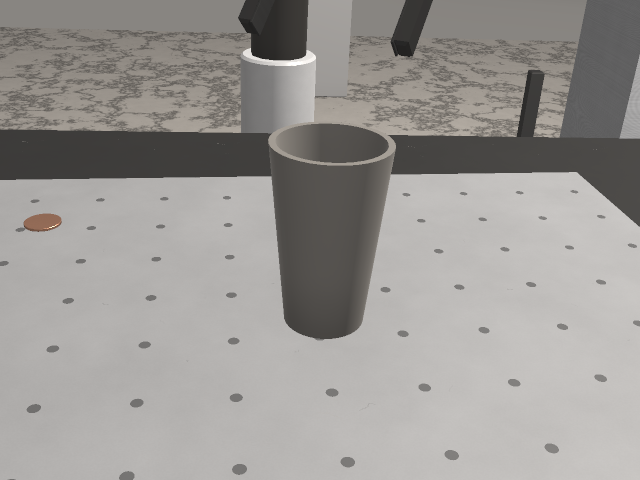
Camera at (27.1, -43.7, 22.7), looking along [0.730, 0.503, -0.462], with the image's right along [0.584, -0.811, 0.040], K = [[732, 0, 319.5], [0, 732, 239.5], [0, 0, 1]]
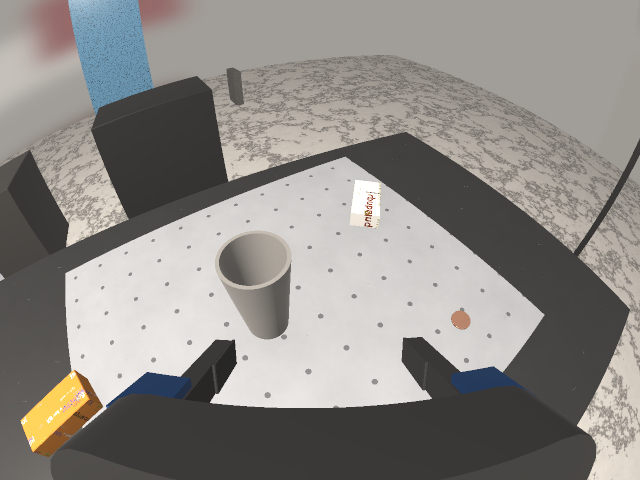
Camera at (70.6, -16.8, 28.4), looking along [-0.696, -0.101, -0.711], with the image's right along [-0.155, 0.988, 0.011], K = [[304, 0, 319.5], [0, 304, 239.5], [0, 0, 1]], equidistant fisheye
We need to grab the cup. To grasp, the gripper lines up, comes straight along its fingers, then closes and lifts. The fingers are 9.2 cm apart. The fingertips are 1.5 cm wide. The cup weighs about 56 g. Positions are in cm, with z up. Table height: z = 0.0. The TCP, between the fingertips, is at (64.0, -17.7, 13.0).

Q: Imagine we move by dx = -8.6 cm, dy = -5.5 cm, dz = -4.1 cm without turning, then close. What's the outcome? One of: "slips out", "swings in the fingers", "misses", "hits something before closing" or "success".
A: success

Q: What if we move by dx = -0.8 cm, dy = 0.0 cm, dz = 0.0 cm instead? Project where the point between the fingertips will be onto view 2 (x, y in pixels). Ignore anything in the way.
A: (321, 340)

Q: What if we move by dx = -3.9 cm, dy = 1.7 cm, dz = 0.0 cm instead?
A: (357, 298)
